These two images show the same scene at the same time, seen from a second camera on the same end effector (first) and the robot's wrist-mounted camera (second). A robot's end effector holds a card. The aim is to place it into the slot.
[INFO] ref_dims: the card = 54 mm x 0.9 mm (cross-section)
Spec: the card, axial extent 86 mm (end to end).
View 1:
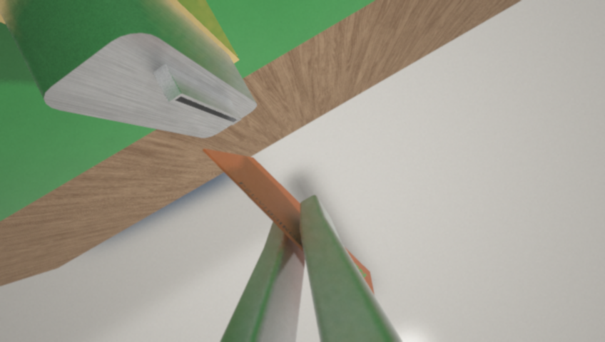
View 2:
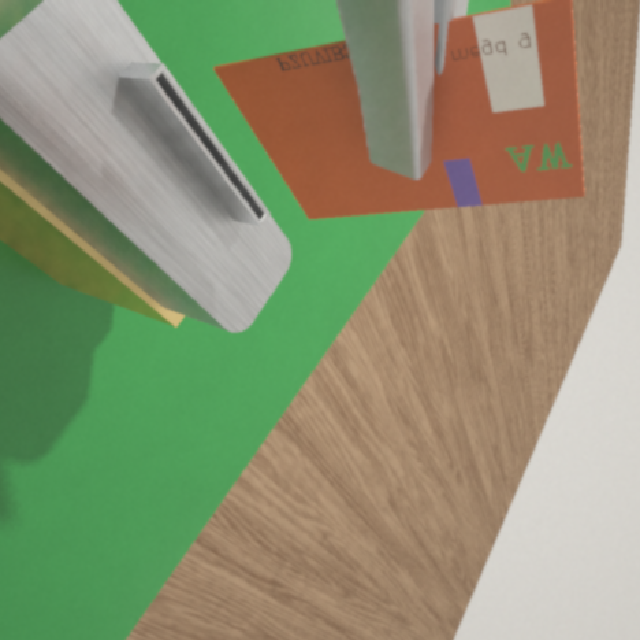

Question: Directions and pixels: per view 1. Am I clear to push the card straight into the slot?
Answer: No. Tilt the card's tail end 15° to the left and 6° away from the viewer, pivoting on its leading end. Shift the card 1.1 mm to the right and 3.9 mm away from the viewer. Then push it straight in.
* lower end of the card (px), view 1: (232, 154)
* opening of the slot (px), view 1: (212, 112)
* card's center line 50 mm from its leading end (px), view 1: (311, 232)
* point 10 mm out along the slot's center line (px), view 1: (222, 130)
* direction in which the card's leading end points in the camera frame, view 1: [-0.71, -0.69, 0.13]
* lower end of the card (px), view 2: (267, 153)
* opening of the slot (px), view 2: (218, 156)
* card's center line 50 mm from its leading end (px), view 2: (433, 131)
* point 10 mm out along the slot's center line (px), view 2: (241, 159)
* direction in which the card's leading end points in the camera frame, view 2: [-0.94, 0.01, 0.34]
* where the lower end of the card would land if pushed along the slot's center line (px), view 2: (211, 145)
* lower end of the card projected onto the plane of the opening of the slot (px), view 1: (208, 110)
